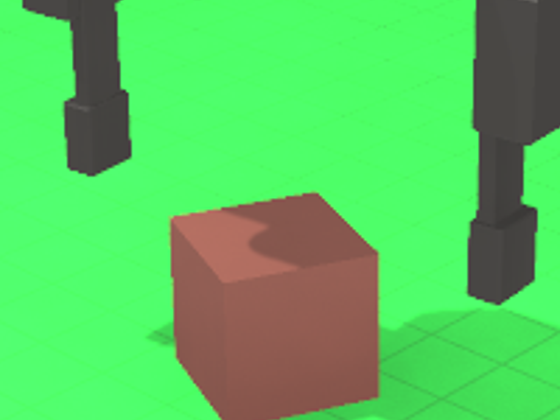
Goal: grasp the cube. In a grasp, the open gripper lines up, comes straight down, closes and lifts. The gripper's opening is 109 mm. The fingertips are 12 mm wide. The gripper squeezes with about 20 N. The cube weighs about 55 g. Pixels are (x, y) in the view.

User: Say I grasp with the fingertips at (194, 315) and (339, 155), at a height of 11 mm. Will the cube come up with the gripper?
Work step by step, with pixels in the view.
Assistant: Way in: a finger hits the cube at (178, 228).
Answer: No.
